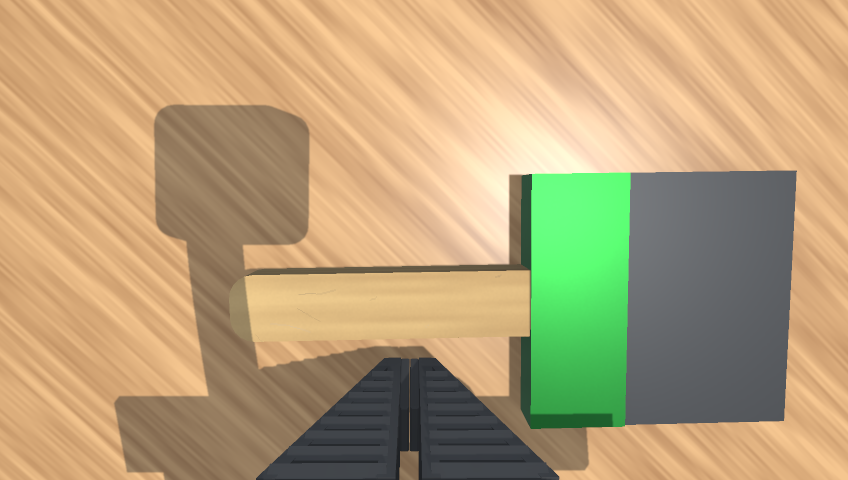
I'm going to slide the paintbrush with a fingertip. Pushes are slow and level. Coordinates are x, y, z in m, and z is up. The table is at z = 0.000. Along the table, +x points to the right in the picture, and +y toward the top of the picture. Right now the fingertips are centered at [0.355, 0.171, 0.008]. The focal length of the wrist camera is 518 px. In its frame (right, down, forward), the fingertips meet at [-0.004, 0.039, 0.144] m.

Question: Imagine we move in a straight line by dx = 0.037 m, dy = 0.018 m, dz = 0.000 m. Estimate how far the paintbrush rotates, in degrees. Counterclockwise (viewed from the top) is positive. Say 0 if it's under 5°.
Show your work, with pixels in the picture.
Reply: The push goes from [409, 379] to [543, 316].
In the picture, it goes mostly right.
The center of mass is at [570, 298].
The push's line passes through the center of mass.
Pushing right, through the center of mass, slides it with almost no turn.
Answer: 0
